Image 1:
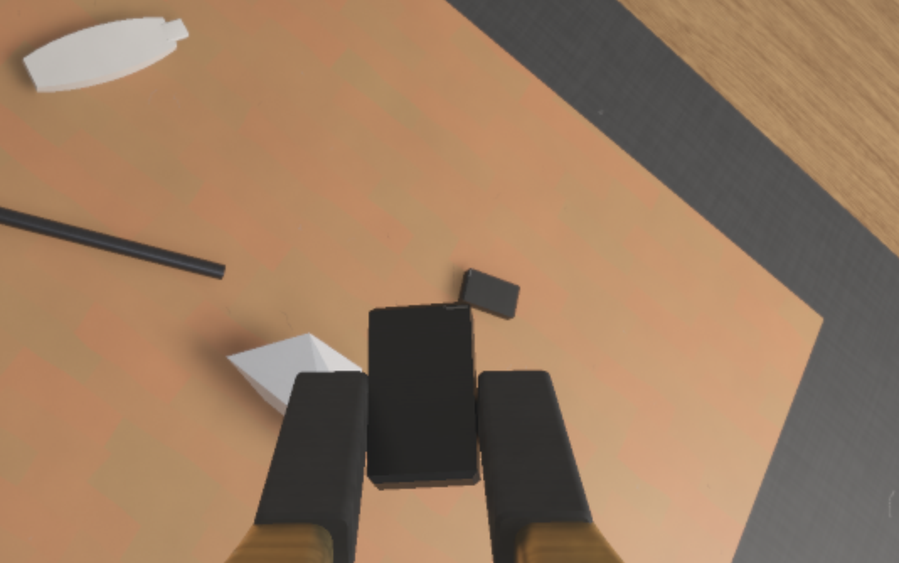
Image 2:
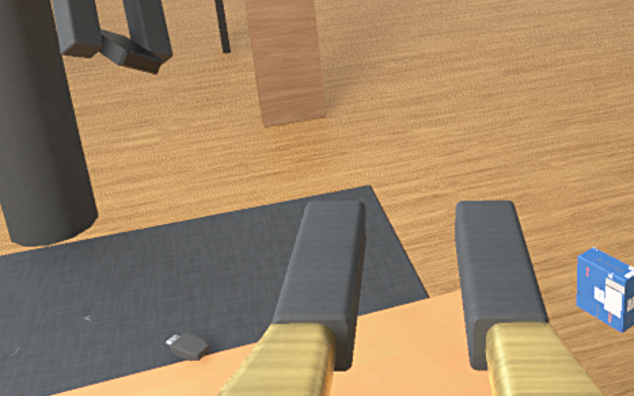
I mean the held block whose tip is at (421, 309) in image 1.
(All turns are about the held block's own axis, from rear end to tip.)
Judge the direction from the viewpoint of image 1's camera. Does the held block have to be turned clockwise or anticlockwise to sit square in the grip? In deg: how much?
clockwise, 8°

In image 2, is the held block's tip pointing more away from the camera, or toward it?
toward

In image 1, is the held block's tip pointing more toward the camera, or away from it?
away

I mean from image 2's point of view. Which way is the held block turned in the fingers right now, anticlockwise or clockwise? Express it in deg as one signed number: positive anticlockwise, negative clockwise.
-8
